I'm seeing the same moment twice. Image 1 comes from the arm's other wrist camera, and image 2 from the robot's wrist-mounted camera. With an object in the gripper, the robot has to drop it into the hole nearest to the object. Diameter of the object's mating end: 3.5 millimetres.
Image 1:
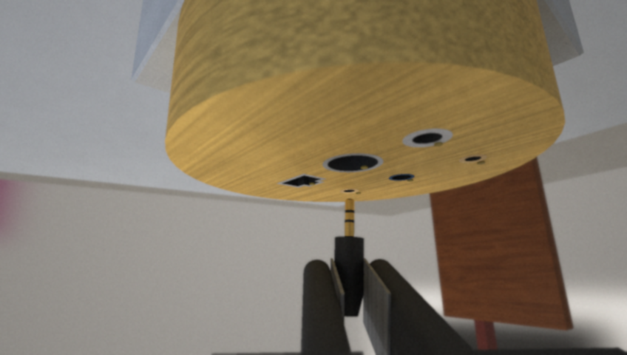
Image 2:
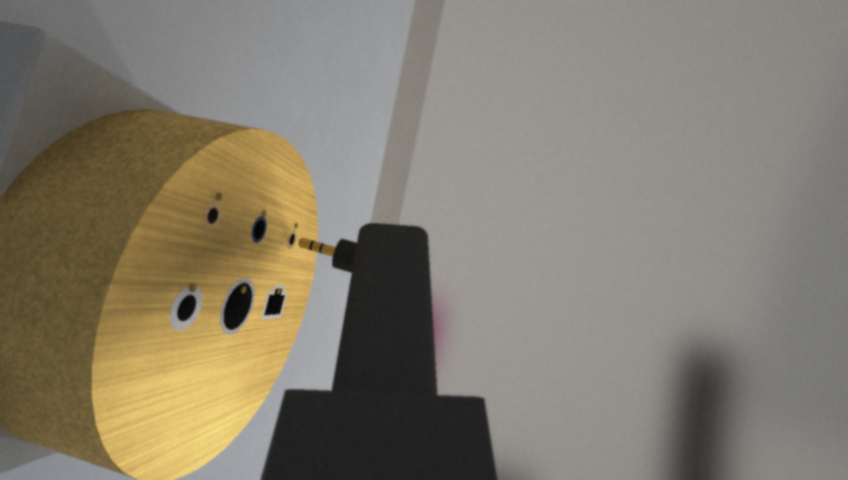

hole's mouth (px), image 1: [349, 190]
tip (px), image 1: [349, 199]
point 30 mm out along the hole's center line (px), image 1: [353, 275]
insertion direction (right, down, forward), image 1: [-0.02, -0.96, 0.27]
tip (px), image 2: [300, 242]
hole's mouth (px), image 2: [292, 239]
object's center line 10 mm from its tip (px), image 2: [327, 249]
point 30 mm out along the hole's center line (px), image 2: [374, 258]
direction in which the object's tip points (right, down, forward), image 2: [-0.96, -0.27, 0.12]
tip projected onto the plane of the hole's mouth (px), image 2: [291, 240]
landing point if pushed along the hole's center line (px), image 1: [349, 190]
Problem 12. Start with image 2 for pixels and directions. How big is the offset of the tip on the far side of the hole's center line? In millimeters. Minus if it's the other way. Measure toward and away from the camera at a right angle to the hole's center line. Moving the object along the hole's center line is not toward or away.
-0.4
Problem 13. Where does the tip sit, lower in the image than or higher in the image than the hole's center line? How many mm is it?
0.3 mm lower
